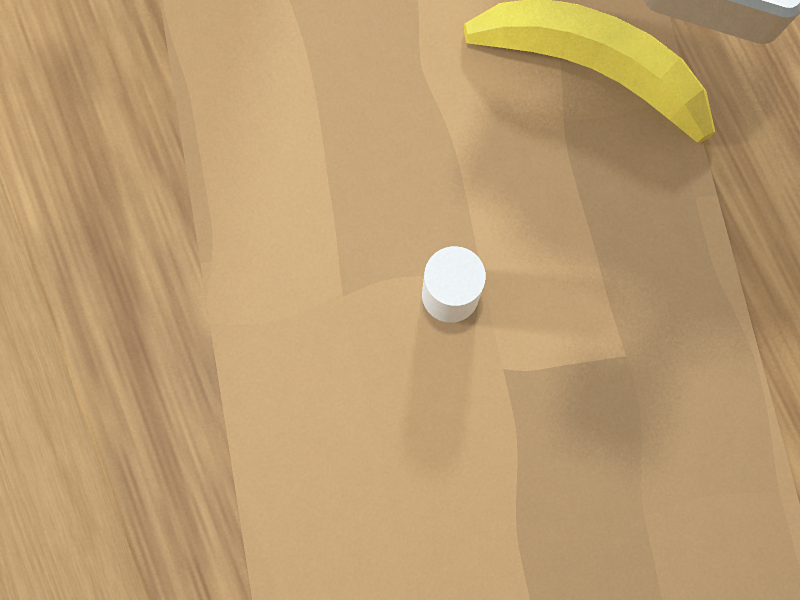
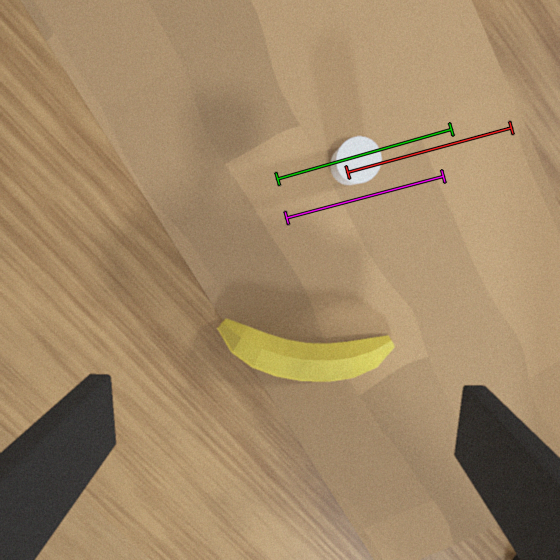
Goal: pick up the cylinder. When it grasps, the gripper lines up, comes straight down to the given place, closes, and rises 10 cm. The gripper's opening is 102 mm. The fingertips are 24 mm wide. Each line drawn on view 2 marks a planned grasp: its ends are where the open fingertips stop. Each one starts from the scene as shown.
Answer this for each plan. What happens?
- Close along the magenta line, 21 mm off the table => A finger catches its edge, and pushes it aside.
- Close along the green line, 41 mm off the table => The fingers miss it, and close on air.
